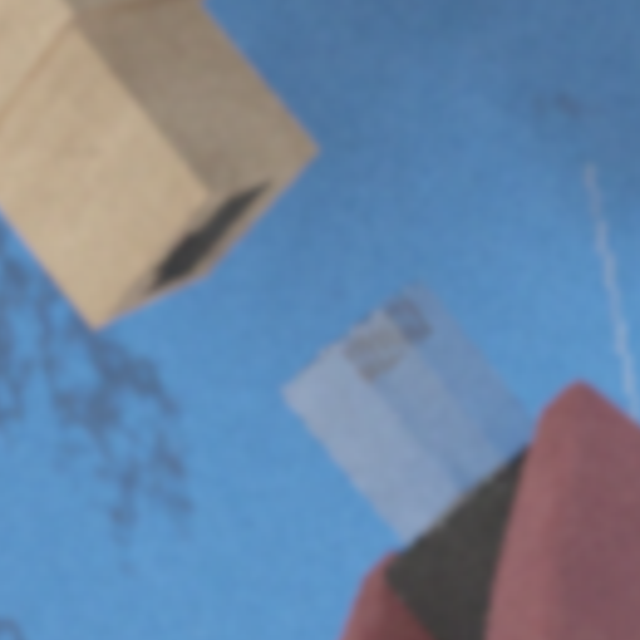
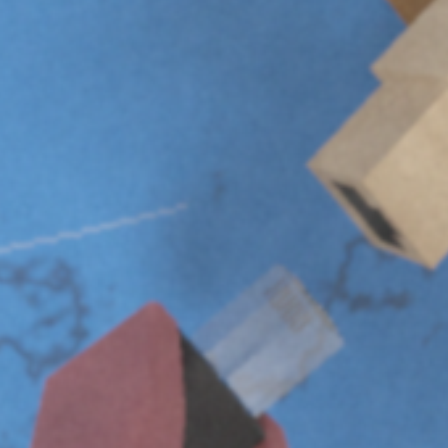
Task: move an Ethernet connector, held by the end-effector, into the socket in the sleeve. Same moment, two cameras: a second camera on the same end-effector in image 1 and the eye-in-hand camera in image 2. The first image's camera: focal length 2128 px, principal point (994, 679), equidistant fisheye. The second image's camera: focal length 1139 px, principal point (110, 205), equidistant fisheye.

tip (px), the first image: (348, 333)
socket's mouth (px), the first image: (207, 237)
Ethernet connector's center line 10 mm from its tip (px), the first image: (433, 437)
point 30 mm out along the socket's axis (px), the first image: (461, 545)
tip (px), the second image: (312, 302)
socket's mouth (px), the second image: (368, 215)
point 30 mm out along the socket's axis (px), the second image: (204, 388)
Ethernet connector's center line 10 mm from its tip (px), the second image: (251, 353)
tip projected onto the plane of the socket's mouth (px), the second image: (378, 231)
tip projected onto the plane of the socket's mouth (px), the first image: (243, 204)

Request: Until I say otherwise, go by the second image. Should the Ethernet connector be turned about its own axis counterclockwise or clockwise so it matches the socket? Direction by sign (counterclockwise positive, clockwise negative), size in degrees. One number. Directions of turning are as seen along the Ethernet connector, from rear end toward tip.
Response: 0.0

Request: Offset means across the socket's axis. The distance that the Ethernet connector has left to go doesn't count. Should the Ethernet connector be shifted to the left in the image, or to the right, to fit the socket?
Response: It should be shifted to the left.

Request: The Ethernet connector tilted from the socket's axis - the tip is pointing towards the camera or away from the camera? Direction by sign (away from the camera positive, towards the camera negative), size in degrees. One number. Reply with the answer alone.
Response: -2.6

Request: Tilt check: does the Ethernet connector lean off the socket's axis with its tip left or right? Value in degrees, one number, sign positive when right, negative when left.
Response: +6.5

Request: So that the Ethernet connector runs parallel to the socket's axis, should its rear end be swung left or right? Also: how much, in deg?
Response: 6.5° right

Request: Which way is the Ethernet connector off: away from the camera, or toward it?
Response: away

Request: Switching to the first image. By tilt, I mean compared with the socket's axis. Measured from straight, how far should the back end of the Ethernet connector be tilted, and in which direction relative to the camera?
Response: 6.9°, toward the camera
